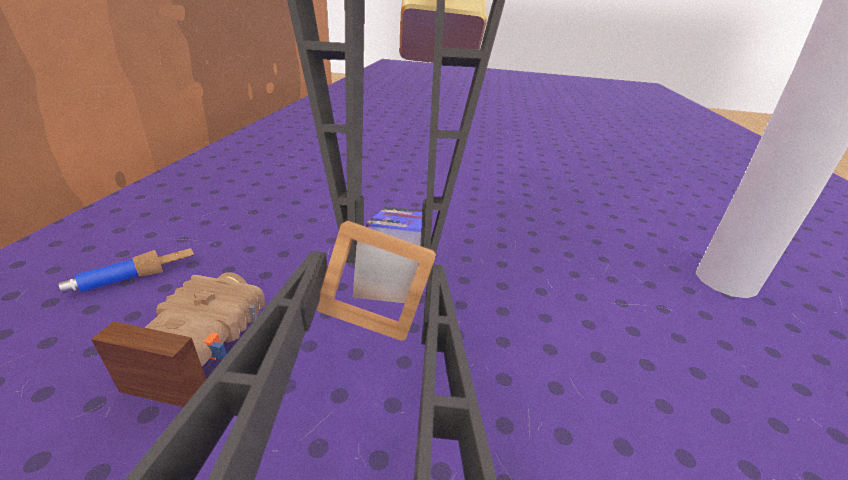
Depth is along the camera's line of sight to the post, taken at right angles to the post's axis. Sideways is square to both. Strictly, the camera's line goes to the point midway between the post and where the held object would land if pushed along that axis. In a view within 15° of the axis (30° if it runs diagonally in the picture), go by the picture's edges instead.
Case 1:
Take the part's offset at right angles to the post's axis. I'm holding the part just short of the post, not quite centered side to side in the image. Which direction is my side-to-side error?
Leftward.
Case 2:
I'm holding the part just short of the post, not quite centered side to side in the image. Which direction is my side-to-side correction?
Rightward.
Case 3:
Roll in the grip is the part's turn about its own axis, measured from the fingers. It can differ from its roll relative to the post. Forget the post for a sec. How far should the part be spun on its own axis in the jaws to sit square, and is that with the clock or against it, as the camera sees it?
13 degrees against the clock
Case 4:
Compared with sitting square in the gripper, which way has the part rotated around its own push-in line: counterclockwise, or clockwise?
It has rotated clockwise, by 13 degrees.
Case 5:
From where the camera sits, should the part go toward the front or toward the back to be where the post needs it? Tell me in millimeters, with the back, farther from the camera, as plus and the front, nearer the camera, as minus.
-1 mm
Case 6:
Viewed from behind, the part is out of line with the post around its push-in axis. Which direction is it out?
Clockwise
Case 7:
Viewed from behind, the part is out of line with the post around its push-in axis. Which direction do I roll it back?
Counterclockwise
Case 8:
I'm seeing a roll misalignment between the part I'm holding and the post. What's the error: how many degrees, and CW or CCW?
13° CW
